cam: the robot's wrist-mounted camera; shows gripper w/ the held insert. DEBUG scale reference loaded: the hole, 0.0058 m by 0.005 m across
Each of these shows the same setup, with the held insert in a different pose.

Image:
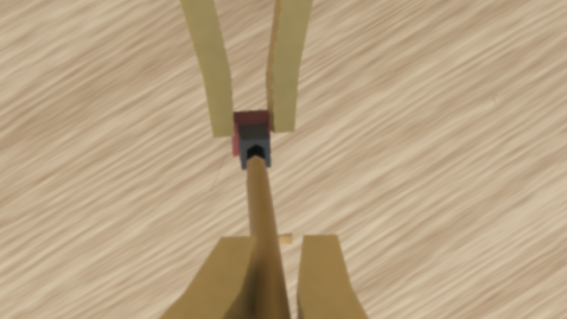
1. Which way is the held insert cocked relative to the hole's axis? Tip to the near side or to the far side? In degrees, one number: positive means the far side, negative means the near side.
1

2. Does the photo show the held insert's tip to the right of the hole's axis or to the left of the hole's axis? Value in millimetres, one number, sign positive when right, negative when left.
-0.8

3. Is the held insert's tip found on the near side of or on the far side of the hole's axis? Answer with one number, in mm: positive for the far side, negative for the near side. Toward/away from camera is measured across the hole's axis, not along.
-2.9
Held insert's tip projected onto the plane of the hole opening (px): [250, 144]
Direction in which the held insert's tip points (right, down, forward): [-0.21, -0.18, 0.96]

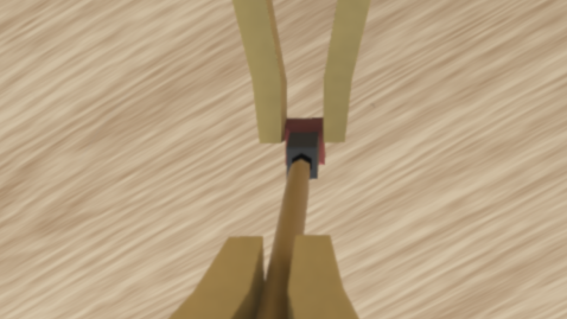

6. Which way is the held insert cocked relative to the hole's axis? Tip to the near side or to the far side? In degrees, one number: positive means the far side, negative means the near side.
0

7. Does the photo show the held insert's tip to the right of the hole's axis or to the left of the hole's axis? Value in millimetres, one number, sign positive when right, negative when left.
0.0

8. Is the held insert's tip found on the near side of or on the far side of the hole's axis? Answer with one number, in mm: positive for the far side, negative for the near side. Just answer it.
0.0
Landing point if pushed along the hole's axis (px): [301, 163]
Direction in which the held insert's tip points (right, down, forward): [-0.05, -0.16, 0.99]

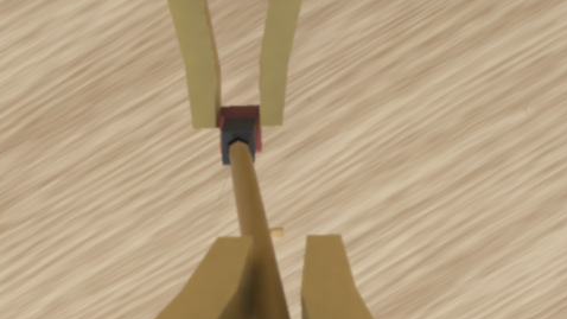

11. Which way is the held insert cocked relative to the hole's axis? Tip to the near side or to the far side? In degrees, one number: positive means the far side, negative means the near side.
-6

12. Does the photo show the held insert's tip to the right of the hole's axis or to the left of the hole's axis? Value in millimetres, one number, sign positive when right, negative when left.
0.2

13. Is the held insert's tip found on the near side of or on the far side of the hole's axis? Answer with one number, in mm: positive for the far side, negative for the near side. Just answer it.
0.0
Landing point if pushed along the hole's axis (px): [238, 148]
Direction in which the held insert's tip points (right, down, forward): [-0.26, -0.25, 0.93]

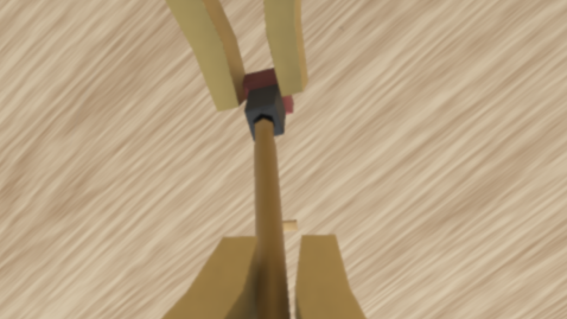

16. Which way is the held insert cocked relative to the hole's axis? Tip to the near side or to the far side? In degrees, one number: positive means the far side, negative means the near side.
-1

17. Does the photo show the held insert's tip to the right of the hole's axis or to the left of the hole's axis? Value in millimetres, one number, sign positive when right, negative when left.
0.1

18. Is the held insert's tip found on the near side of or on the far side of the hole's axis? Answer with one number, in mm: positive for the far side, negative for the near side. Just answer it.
-0.1
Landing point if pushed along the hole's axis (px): [264, 123]
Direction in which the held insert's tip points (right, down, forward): [-0.17, -0.34, 0.92]

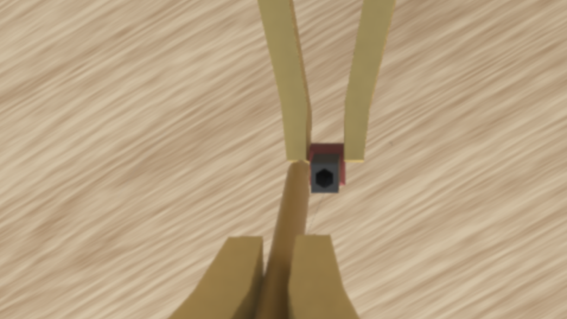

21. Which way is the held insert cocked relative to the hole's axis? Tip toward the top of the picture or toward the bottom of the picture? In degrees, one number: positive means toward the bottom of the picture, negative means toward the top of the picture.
-7

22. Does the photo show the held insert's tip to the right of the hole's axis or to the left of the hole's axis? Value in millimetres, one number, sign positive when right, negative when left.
-4.5

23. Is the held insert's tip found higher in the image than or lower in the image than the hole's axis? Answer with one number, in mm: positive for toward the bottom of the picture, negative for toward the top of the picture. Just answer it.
-7.4
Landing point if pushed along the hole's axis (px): [307, 151]
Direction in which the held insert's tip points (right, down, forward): [-0.05, -0.16, 0.99]

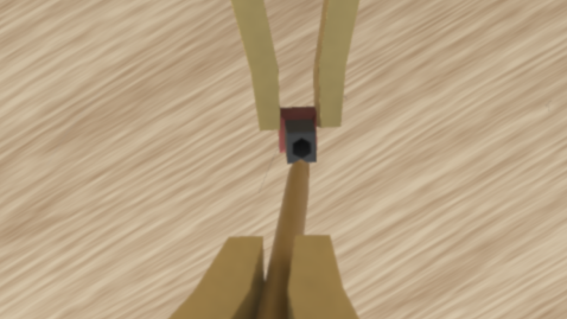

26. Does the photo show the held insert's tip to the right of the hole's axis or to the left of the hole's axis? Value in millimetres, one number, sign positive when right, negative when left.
-1.3

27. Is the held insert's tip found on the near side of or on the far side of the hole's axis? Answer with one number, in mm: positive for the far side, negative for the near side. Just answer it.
1.1
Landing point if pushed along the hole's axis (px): [297, 153]
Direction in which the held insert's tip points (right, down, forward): [-0.05, -0.16, 0.99]
